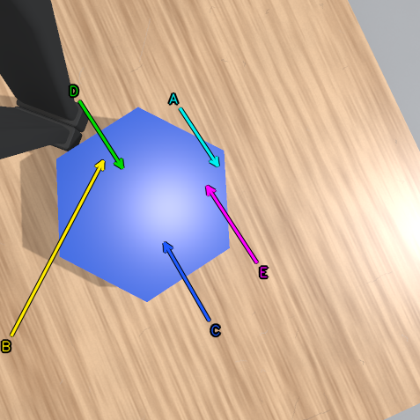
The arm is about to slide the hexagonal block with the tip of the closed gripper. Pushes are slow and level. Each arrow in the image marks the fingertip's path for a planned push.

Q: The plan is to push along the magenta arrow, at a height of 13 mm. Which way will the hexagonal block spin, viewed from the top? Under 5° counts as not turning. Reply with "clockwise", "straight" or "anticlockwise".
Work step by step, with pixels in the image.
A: The push goes from (256, 262) to (207, 186).
In the image, it goes mostly up.
The center of mass is at (145, 203).
The push's line passes right of the center of mass.
Pushing up, right of the center of mass, turns it counterclockwise.
Answer: anticlockwise
